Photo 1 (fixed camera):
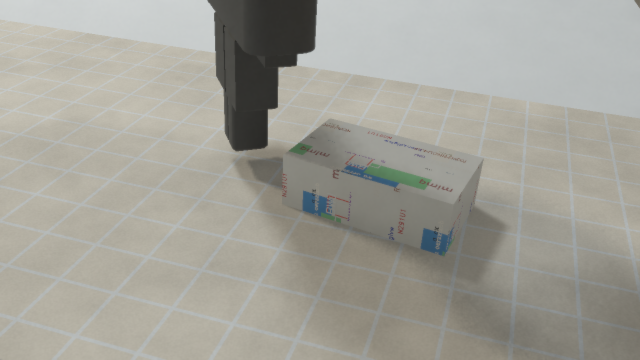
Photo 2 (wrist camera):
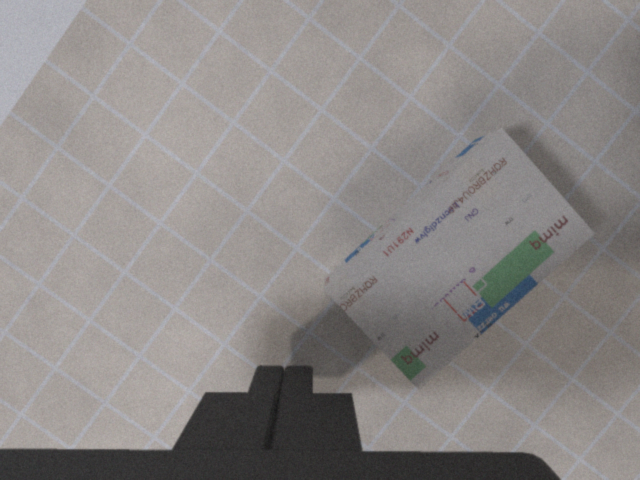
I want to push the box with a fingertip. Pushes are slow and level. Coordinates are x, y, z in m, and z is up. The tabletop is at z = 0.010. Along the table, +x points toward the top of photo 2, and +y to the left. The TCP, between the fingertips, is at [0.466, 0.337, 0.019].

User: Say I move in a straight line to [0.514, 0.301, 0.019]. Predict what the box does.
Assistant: It slides, and turns clockwise by about 25° (seen from above).
